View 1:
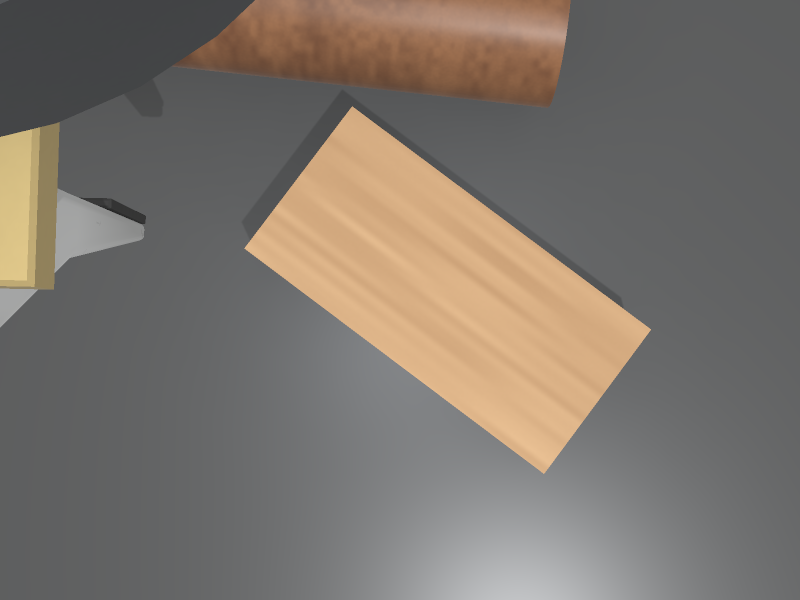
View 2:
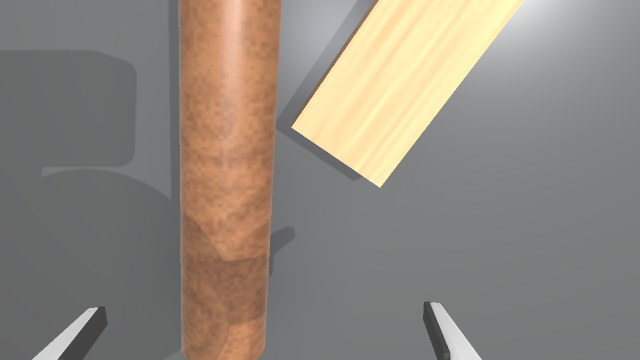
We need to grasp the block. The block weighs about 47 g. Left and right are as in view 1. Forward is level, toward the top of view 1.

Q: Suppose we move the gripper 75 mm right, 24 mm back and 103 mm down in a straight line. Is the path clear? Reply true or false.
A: false
